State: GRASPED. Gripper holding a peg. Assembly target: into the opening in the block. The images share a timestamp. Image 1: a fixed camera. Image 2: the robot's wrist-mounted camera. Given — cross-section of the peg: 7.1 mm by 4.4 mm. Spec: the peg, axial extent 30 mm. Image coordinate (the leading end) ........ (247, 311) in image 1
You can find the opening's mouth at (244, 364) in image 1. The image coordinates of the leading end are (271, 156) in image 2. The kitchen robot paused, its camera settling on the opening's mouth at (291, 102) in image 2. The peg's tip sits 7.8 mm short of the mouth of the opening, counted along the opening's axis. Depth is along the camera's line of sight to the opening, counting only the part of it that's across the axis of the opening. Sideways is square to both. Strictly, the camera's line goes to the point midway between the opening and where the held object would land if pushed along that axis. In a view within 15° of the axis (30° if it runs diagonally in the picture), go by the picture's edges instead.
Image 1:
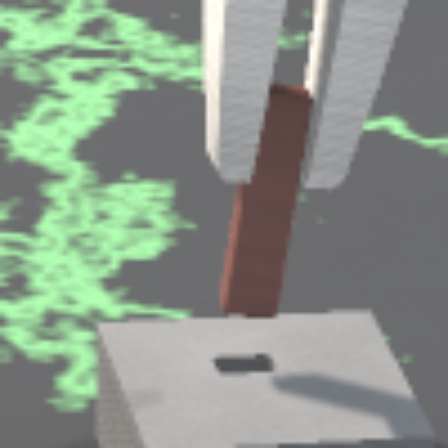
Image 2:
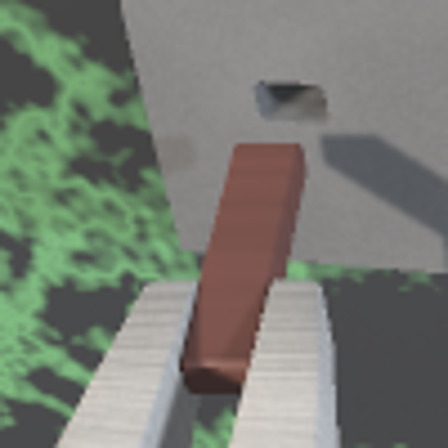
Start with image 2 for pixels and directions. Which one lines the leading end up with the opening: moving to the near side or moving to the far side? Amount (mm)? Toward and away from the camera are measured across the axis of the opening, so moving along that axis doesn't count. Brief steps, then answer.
Image 2: leading end at (271, 156), opening at (291, 102)
Image 1: leading end at (247, 311), opening at (244, 364)
Let g be the gap along the axis, d the offset away from image 2's camera, and s the offset to the right in image 2
s ≈ 0.3 mm
In image 2 it looks 5.8 mm out along the axis: 0.67 g + 0.74 d = 5.8
In image 1 it looks 6.7 mm out along the axis: 0.9 g - 0.42 d - 0.11 s = 6.7
Solving: g = 7.8 mm, d = 0.7 mm
=> Near side, 0.7 mm

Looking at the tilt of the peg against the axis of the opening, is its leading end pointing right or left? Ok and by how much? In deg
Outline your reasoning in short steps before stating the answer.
Leading end at (271, 156)
30 mm back along its center line: (220, 378)
If it were straight, that would be at (179, 374)
The difference has a component of 39.6 px right
At about 11.48 px/mm, that's 39.6 / 11.48 = 3.4 mm
Its rear end leans asin(3.4 / 30) = 7° that way, so its leading end points left
=> Left, 7 deg
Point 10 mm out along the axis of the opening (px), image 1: (246, 293)
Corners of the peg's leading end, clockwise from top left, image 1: (221, 304), (267, 307), (272, 319), (226, 315)
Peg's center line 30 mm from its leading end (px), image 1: (283, 91)
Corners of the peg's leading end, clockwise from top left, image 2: (239, 143), (298, 142), (303, 168), (244, 169)
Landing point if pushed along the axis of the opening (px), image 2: (292, 108)
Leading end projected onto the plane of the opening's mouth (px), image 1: (245, 366)
